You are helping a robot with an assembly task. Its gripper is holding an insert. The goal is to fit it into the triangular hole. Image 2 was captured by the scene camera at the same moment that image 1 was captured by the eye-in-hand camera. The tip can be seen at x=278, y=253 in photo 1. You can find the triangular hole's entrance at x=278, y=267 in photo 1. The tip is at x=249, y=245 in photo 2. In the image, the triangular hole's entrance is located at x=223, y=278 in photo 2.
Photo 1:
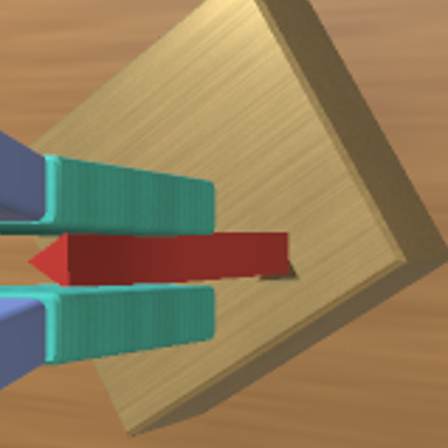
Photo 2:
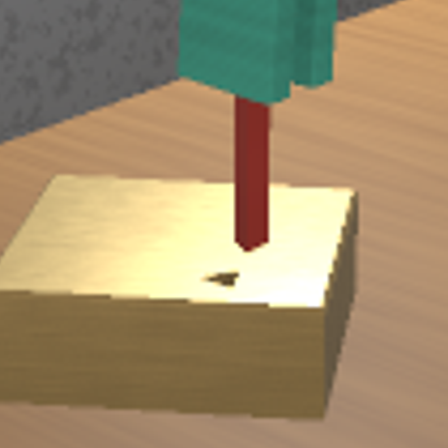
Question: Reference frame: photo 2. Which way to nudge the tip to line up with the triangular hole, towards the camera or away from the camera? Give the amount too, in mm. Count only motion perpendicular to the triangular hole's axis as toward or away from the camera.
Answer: Away, 0.9 mm

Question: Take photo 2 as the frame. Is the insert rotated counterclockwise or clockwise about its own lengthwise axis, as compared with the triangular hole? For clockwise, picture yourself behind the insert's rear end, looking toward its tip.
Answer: Clockwise

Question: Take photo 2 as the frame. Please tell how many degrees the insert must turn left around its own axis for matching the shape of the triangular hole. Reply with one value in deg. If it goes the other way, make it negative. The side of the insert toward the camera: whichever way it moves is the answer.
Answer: -30

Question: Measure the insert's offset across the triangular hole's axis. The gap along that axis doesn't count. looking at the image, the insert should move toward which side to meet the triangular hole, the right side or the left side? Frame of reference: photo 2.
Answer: the left side

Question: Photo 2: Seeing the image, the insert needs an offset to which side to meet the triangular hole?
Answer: The left
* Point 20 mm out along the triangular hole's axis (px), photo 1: x=218, y=272
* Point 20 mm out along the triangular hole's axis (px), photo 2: x=222, y=196
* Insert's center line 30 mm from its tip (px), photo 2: x=250, y=120
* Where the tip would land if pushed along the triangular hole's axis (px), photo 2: x=250, y=280
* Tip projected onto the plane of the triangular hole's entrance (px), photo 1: x=300, y=252
